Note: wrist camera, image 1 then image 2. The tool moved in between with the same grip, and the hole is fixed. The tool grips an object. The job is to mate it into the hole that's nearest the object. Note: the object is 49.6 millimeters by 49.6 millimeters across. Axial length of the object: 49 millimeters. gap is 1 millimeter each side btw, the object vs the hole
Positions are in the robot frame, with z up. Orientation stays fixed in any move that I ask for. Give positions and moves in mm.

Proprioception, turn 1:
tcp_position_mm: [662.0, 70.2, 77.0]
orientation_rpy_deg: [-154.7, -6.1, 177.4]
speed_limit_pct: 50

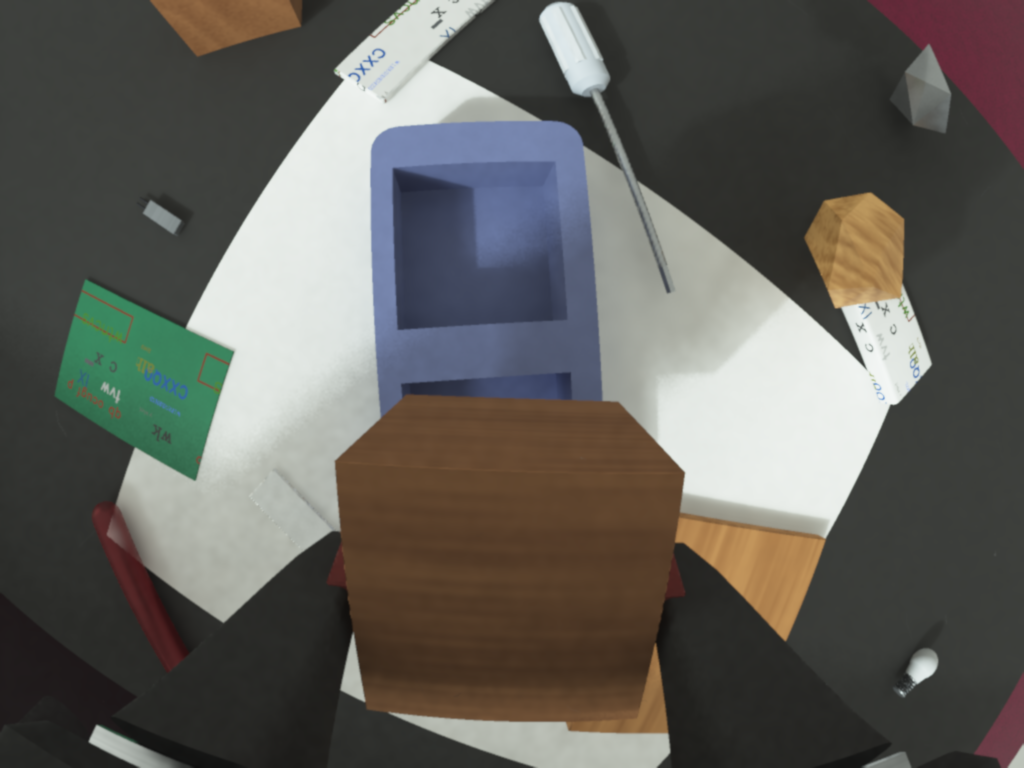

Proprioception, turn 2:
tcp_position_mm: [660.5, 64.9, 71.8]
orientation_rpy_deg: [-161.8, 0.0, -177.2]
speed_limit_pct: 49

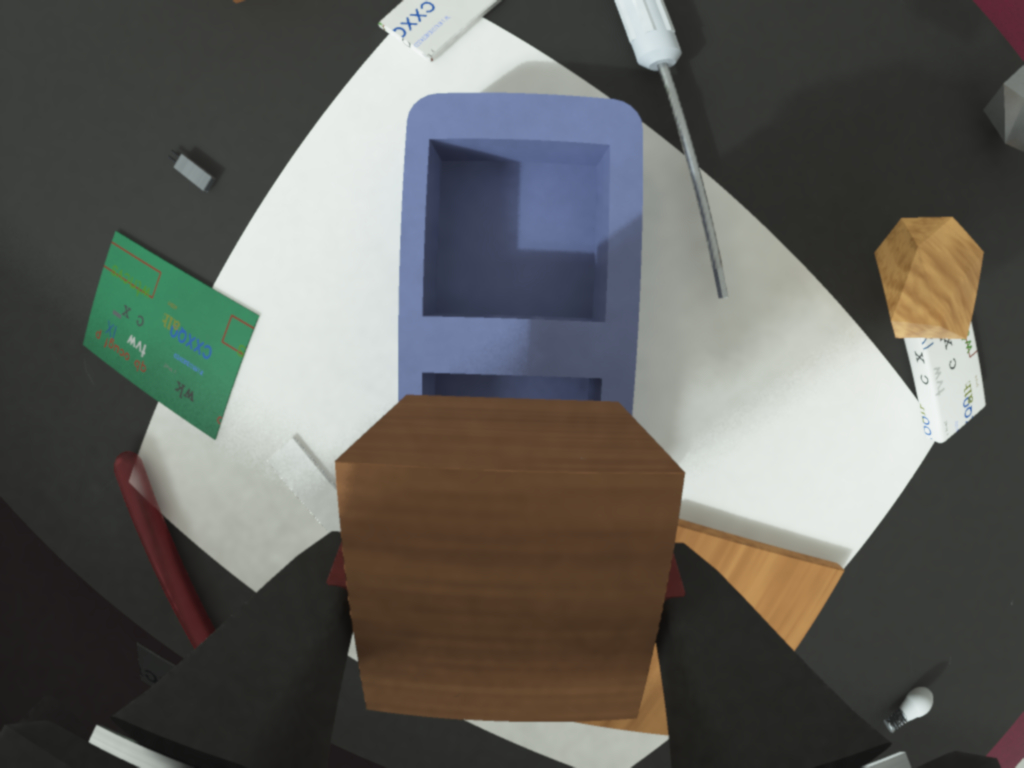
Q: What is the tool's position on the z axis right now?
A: 71.8

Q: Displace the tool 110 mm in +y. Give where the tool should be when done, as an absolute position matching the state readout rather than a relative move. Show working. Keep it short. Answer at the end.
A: Now at [660.5, 64.9, 71.8]
Move by [0.0, 110.0, 0.0]
x: 660.5 + 0.0 = 660.5
y: 64.9 + 110.0 = 174.9
z: 71.8 + 0.0 = 71.8
Answer: [660.5, 174.9, 71.8]

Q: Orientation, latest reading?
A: [-161.8, 0.0, -177.2]
